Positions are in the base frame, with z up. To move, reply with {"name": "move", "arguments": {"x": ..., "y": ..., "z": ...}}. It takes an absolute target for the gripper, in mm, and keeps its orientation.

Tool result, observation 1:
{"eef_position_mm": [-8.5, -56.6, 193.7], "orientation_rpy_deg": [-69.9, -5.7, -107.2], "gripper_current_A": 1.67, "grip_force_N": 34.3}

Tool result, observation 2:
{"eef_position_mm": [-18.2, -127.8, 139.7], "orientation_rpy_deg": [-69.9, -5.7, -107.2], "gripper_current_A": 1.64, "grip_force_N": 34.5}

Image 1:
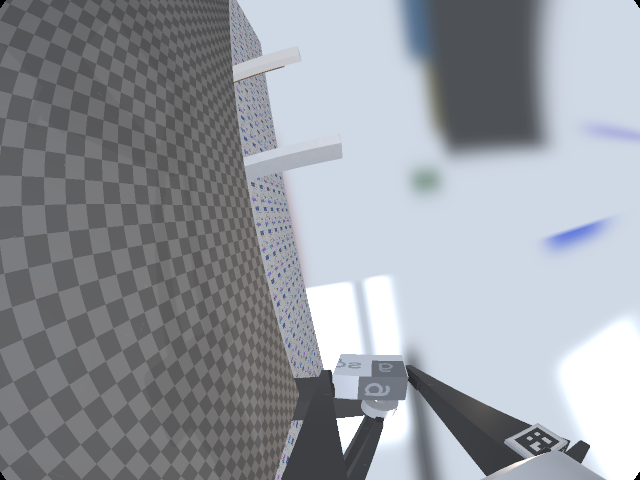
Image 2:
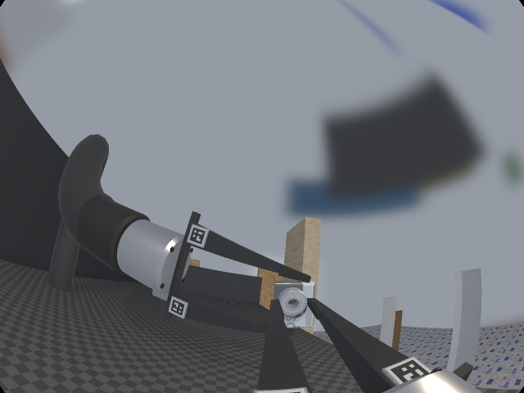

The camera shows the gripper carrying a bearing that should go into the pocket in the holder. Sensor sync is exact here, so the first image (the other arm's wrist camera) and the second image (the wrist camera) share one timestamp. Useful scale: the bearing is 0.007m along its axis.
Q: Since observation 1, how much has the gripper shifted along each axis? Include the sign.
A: [-9.7, -71.2, -54.0]
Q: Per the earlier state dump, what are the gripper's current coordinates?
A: [-18.2, -127.8, 139.7]
